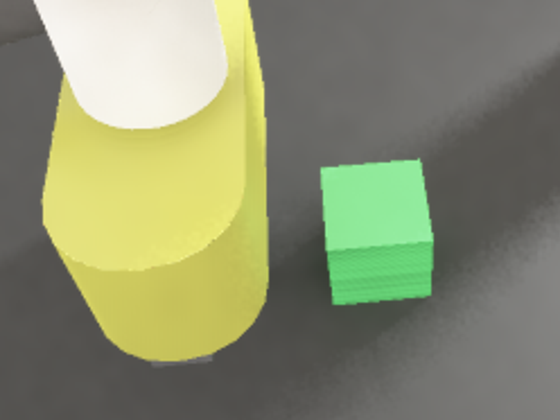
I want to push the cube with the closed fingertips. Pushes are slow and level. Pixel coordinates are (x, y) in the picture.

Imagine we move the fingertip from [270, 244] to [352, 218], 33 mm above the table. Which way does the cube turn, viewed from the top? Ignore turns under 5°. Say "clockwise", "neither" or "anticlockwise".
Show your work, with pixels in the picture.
In the picture, it goes mostly right.
The center of mass is at [376, 233]. Projected to the push's height, it's at [375, 211].
The push's line passes through the center of mass.
Pushing right, through the center of mass, slides it with almost no turn.
Answer: neither
